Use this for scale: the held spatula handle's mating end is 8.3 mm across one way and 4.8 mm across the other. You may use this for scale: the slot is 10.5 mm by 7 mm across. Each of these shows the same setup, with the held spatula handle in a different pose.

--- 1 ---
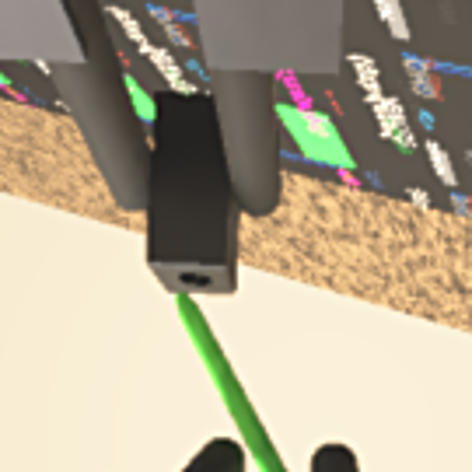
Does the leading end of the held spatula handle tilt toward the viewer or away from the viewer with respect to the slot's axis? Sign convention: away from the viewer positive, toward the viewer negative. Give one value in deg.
21
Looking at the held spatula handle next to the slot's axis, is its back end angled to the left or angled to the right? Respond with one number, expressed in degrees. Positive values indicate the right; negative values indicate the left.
27

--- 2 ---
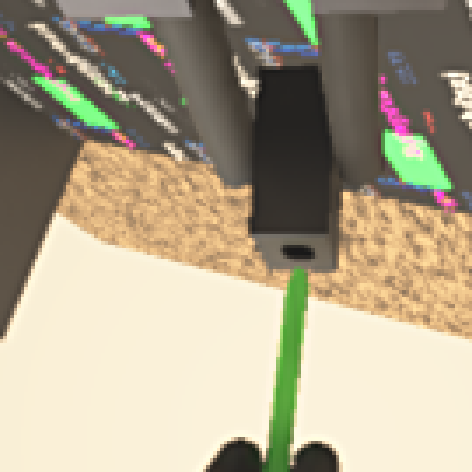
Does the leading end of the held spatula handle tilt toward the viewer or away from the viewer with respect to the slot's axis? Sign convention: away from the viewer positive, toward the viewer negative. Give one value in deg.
8
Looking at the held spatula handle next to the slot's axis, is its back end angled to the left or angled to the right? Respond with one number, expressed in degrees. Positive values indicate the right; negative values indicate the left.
-3

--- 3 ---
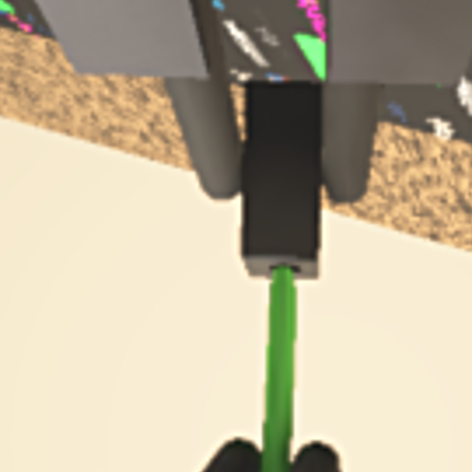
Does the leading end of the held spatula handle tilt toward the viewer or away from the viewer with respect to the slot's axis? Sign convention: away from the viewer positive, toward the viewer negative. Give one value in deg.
15
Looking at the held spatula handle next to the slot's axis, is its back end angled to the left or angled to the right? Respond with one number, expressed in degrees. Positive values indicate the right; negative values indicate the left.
-1

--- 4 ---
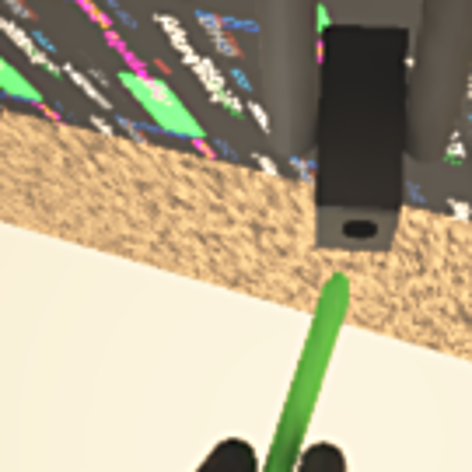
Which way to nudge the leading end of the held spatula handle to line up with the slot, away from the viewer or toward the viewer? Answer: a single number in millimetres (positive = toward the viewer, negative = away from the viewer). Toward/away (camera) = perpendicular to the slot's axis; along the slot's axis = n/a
12.2
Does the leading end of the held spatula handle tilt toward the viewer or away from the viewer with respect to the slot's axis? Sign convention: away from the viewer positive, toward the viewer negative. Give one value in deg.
4
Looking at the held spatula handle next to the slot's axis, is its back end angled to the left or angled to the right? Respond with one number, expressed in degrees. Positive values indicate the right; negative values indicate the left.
-15

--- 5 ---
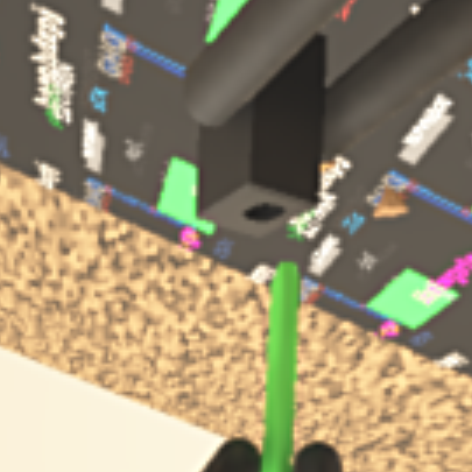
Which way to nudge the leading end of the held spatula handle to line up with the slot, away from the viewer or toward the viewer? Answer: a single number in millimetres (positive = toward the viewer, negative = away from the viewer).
3.4
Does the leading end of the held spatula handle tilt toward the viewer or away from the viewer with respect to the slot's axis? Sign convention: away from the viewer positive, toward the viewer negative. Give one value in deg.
0
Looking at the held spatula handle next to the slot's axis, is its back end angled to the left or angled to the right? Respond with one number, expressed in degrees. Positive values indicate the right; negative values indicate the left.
0
